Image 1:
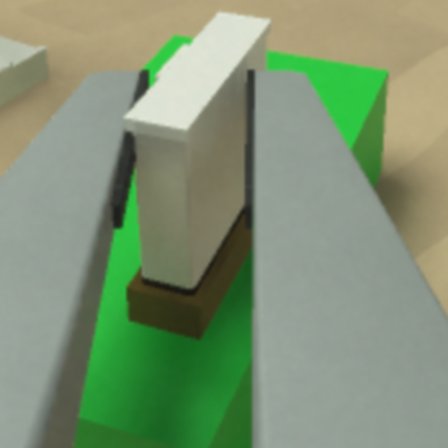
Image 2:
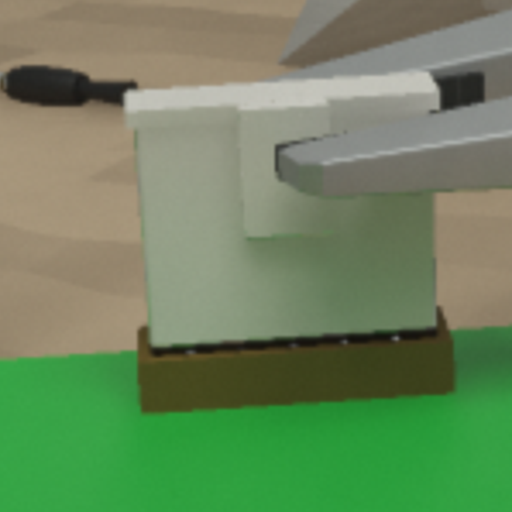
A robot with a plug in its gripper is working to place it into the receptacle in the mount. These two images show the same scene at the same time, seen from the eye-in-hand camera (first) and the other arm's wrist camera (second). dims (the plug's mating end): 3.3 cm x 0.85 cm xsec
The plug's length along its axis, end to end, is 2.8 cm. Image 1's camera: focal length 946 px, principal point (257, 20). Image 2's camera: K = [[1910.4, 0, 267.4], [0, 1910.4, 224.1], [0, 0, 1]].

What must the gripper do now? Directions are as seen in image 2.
It's lined up and straight, so slide it straight in.

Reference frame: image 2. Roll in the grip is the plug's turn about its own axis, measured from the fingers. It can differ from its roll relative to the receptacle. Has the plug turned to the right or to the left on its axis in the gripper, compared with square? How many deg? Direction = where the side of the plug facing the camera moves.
left, 19.4 deg
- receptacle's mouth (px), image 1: (209, 222)
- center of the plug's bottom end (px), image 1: (209, 217)
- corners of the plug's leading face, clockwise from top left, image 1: (221, 157), (267, 166), (193, 291), (139, 277)
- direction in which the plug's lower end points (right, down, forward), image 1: [0.00, 0.90, 0.44]
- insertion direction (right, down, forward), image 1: [0.00, 0.90, 0.44]
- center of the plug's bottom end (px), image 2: (292, 325)
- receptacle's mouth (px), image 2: (292, 333)
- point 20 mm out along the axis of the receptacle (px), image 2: (284, 169)
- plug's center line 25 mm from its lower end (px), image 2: (281, 117)
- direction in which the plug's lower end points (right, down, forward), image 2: [0.05, 0.95, 0.31]
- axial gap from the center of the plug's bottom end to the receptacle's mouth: 1.1 mm
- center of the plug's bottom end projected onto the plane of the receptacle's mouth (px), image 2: (292, 333)
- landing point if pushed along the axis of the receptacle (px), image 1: (209, 222)
